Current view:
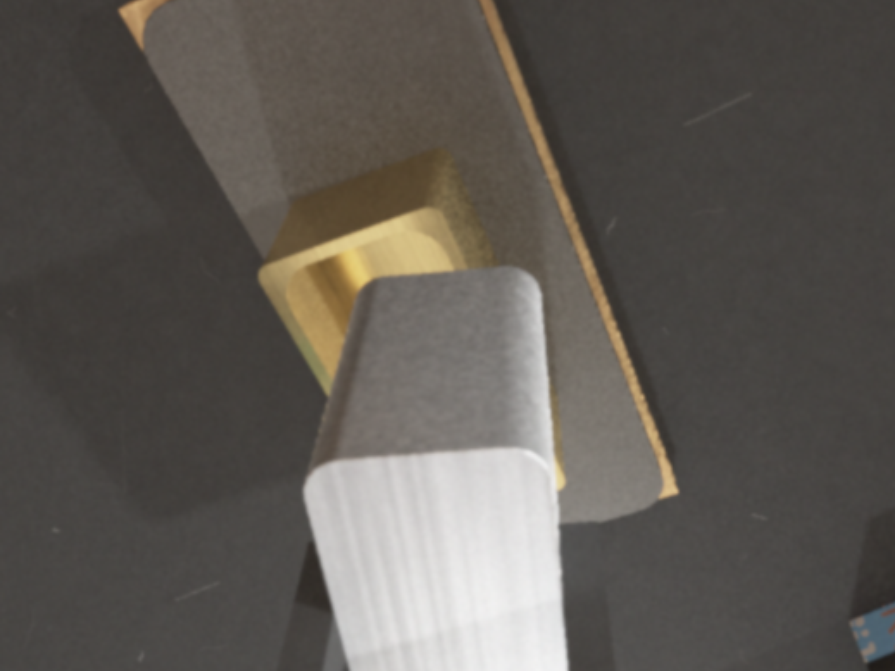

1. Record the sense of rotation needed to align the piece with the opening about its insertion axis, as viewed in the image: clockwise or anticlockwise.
anticlockwise
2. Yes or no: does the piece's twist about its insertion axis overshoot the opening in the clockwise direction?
Yes
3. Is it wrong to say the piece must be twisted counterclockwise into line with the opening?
No
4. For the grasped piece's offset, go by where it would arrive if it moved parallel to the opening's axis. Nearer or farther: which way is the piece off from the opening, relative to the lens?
Nearer
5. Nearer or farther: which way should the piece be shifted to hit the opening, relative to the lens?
Farther
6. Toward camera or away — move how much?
15.7 mm away from the camera.
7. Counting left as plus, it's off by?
-8.4 mm
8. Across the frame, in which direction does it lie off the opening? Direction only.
right
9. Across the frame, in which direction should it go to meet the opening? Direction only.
left
